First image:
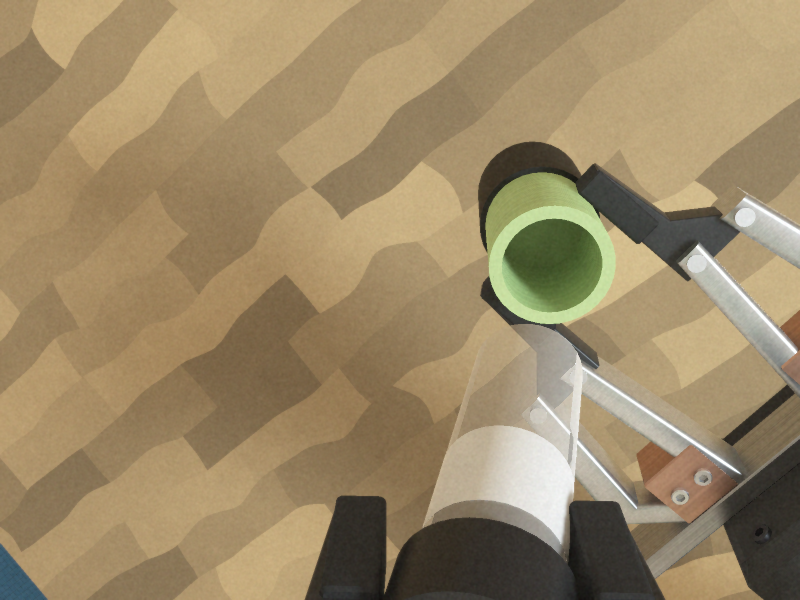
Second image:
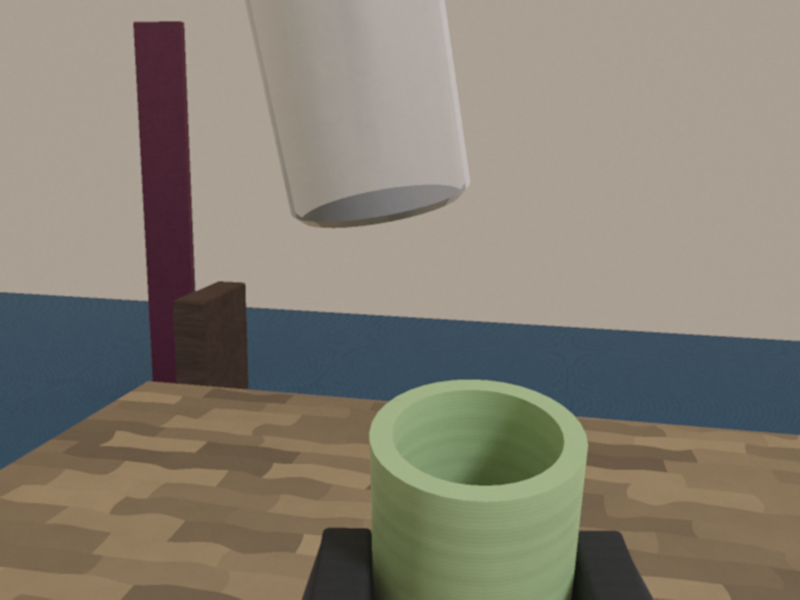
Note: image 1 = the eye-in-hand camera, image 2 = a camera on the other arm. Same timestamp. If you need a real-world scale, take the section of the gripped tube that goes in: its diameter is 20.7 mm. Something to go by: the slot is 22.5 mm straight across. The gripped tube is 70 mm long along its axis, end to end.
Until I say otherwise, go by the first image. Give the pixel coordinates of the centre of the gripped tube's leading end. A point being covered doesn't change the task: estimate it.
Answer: [528, 368]

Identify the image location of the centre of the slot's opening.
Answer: [551, 266]

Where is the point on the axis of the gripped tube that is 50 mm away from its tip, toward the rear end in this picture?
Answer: [493, 549]

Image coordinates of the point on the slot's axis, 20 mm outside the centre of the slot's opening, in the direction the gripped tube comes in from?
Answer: [561, 299]

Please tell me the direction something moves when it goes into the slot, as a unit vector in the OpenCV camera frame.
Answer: [0.08, -0.37, 0.92]

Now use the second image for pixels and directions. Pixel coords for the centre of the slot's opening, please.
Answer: [477, 433]

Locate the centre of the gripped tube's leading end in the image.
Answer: [381, 204]

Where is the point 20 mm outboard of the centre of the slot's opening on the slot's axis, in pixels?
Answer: [483, 293]

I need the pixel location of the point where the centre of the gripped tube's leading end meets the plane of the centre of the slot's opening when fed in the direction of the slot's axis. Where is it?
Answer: [384, 436]

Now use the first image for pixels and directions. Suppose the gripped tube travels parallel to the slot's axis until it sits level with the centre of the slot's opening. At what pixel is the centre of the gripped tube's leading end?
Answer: [518, 306]

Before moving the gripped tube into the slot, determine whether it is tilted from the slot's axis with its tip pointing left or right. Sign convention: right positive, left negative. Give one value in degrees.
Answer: 10

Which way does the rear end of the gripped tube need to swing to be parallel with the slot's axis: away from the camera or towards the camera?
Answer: Towards

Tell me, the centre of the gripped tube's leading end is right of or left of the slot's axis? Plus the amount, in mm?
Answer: Left, 9.3 mm

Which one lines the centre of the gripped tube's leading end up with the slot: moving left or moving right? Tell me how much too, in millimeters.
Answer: Right, 9.3 mm

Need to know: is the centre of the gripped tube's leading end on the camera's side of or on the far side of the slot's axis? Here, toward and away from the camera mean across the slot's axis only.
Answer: Far side

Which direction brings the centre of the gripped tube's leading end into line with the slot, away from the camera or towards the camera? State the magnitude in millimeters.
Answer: Towards, 7.9 mm

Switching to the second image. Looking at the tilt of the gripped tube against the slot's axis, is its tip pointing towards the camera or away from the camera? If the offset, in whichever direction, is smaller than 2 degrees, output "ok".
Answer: Towards
